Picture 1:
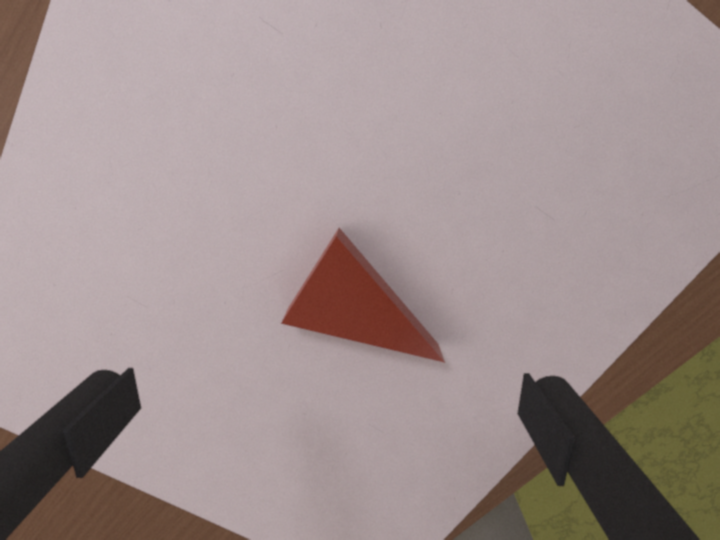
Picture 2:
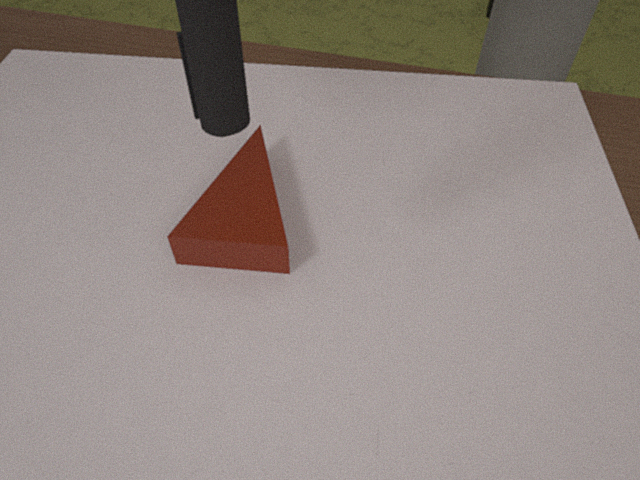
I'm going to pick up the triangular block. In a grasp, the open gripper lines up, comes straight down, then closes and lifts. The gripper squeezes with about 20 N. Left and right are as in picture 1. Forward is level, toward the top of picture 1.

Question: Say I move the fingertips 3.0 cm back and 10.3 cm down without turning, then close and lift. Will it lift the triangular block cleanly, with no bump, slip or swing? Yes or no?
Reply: Yes

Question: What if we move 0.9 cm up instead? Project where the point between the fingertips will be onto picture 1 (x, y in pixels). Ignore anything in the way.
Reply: [324, 411]

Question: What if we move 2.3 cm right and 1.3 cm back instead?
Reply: [407, 429]

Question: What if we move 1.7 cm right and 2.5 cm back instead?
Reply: [386, 462]

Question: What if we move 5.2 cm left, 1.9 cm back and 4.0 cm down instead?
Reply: [207, 368]

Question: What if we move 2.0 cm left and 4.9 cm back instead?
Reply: [270, 518]

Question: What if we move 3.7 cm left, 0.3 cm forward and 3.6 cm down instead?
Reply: [236, 322]

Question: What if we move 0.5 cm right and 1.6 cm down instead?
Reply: [349, 359]

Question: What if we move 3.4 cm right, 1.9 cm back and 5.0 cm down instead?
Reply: [421, 357]
